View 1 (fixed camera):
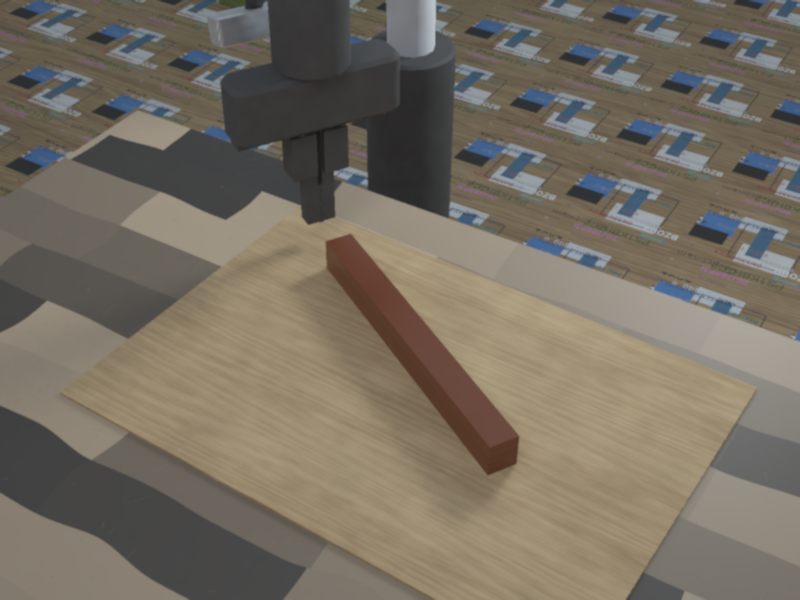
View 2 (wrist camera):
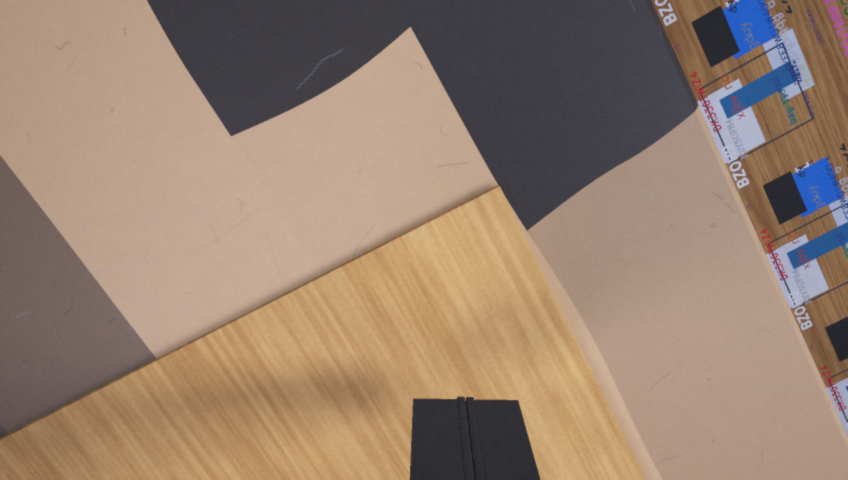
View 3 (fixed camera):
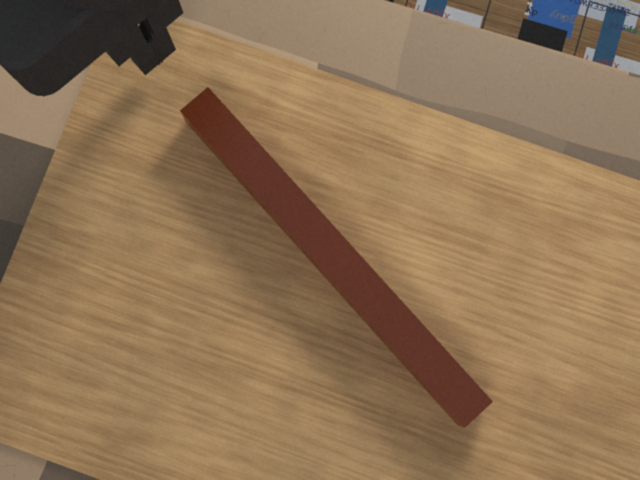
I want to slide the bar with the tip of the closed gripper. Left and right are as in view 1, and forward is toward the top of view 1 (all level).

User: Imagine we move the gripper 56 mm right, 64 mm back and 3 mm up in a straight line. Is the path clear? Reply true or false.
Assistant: false
